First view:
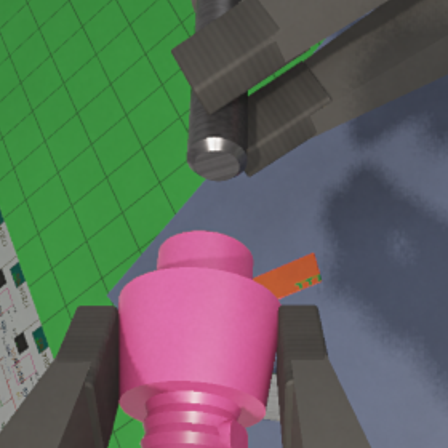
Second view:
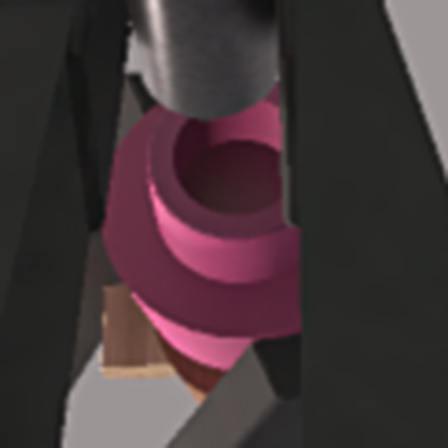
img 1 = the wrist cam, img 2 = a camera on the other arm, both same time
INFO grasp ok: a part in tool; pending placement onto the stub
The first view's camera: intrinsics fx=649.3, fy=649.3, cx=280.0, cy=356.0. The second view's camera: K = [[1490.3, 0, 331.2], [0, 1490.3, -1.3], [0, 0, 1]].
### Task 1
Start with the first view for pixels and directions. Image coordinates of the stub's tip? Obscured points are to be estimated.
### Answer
[216, 166]
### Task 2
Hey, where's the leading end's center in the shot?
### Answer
[206, 258]
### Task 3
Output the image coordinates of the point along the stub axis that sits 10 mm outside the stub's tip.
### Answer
[215, 198]
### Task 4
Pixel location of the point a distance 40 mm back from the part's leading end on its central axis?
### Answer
[192, 418]
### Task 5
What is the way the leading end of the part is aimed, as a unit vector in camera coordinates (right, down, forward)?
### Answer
[0.02, -0.90, 0.43]
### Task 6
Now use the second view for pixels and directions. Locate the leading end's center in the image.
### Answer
[237, 154]
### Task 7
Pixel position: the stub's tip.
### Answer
[213, 65]
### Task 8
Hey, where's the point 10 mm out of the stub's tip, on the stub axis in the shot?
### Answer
[218, 110]
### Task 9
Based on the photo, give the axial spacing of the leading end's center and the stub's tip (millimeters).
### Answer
26.1 mm
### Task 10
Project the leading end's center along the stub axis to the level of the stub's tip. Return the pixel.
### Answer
[226, 44]
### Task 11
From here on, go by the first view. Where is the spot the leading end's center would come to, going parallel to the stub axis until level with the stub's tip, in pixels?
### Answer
[210, 172]
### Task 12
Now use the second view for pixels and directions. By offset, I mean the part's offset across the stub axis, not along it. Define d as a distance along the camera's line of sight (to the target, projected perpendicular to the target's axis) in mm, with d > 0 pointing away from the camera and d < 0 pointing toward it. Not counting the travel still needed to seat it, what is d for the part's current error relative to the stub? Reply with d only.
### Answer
2.4
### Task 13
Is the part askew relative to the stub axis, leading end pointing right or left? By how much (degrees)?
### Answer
Right, 0.6 degrees
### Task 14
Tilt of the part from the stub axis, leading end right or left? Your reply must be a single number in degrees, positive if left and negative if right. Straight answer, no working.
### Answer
-0.6
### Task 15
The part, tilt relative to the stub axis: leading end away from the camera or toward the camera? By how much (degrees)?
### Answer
Toward, 2.0 degrees
